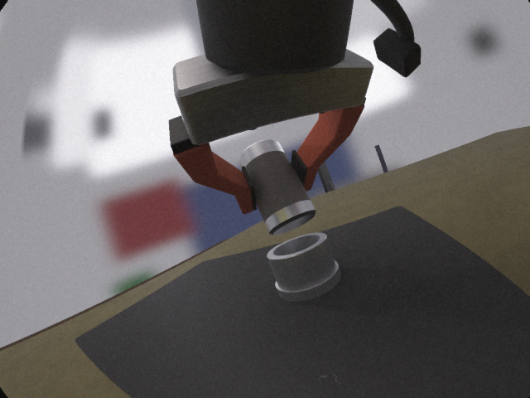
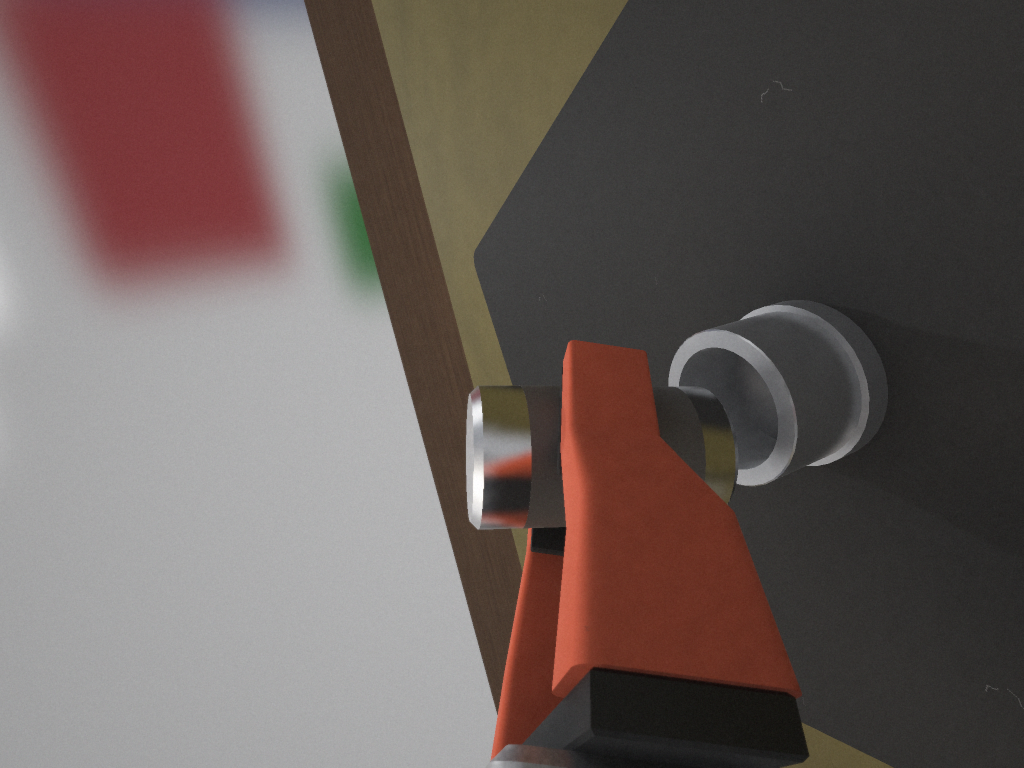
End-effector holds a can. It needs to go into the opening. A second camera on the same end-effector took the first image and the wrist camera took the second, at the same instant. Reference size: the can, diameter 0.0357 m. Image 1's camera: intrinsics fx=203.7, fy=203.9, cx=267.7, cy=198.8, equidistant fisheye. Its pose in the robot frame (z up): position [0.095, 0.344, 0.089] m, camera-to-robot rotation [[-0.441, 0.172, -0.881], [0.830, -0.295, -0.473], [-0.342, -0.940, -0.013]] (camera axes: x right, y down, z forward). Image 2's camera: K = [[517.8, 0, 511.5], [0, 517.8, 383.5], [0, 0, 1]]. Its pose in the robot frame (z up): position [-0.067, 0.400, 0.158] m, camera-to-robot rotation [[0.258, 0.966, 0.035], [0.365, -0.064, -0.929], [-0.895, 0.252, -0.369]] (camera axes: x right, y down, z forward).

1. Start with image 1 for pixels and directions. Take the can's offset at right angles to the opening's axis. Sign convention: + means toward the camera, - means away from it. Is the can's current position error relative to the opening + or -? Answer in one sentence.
The error is +.
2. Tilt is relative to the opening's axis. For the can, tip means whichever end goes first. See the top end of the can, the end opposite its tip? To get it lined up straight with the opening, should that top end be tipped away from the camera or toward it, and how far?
Toward the camera, 20 degrees.
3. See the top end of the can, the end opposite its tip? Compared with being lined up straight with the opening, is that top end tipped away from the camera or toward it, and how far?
Away from the camera, 20 degrees.
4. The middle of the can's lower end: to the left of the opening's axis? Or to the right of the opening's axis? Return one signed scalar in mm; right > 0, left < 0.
3.2
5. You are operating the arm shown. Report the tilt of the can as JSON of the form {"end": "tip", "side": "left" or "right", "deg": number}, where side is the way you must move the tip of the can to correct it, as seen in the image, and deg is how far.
{"end": "tip", "side": "left", "deg": 6}
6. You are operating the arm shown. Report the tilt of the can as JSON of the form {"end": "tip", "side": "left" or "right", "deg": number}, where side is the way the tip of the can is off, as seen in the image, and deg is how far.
{"end": "tip", "side": "right", "deg": 6}
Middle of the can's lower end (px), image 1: (294, 225)
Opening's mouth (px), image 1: (296, 244)
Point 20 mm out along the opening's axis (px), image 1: (287, 219)
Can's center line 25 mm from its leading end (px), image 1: (279, 194)
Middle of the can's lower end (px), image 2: (704, 453)
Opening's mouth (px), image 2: (723, 408)
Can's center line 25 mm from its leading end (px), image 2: (615, 454)
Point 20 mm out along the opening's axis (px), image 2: (669, 428)
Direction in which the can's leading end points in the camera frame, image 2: [0.99, 0.01, 0.14]
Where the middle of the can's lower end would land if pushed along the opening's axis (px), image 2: (749, 435)
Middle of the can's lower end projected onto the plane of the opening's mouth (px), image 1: (301, 246)
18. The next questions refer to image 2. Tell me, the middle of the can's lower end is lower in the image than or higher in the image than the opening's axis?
Lower
